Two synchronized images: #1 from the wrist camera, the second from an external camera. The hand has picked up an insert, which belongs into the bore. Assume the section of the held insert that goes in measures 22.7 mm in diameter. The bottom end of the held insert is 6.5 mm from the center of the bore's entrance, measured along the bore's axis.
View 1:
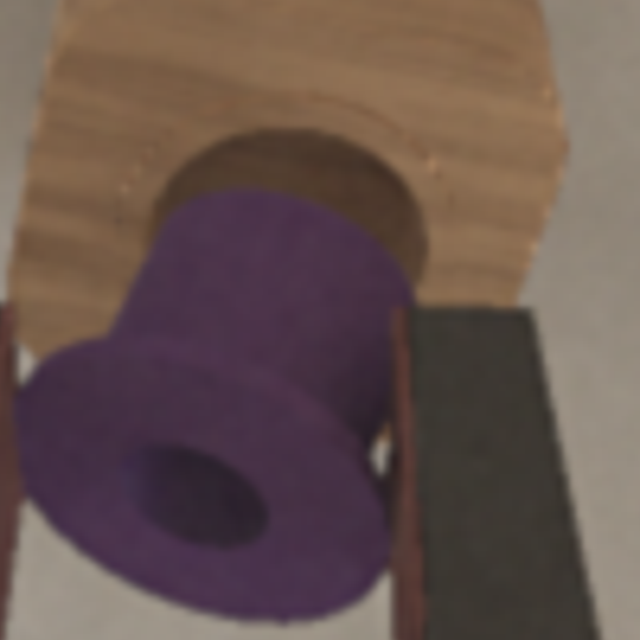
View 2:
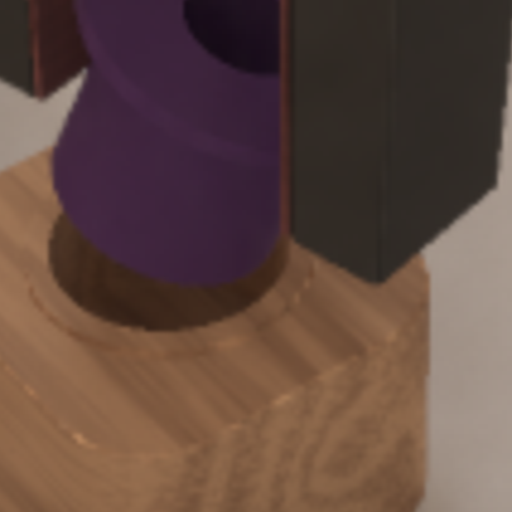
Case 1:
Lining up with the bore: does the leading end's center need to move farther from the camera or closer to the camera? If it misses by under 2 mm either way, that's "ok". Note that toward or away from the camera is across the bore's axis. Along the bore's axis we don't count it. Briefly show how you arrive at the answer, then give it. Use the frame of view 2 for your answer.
View 2: leading end at (165, 193), bore at (169, 243)
View 1: leading end at (286, 294), bore at (286, 249)
Let g be the gap along the axis, d the offset away from view 2's camera, and s the offset to the right in view 2
s ≈ 0.0 mm
In view 2 it looks 4.8 mm out along the axis: 0.73 g + 0.68 d = 4.8
In view 1 it looks 0.0 mm across the axis (right is positive): 0.69 d - 0.72 s = 0.0
Solving: g = 6.6 mm, d = 0.0 mm
Answer: ok
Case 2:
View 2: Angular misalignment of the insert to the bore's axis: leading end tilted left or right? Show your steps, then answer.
Leading end at (165, 193)
20 mm back along its center line: (239, 41)
If it were straight, that would be at (152, 25)
The difference has a component of 85.7 px right
At about 11.23 px/mm, that's 85.7 / 11.23 = 7.6 mm
Its rear end leans asin(7.6 / 20) = 22° that way, so its leading end points left
Answer: left
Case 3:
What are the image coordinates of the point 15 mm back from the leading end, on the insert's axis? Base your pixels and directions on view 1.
(223, 431)
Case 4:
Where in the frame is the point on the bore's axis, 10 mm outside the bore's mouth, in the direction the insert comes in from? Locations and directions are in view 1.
(285, 318)
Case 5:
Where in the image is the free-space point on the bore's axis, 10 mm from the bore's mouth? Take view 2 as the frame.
(163, 165)
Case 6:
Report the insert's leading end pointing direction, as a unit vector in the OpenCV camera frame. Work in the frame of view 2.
[-0.32, 0.63, 0.71]
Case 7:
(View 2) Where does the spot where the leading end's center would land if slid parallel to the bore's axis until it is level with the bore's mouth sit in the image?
(169, 244)
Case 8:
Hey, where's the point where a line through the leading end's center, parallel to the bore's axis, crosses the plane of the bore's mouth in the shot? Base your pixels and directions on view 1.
(286, 249)
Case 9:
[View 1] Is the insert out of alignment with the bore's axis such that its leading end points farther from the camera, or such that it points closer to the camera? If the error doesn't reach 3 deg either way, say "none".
closer
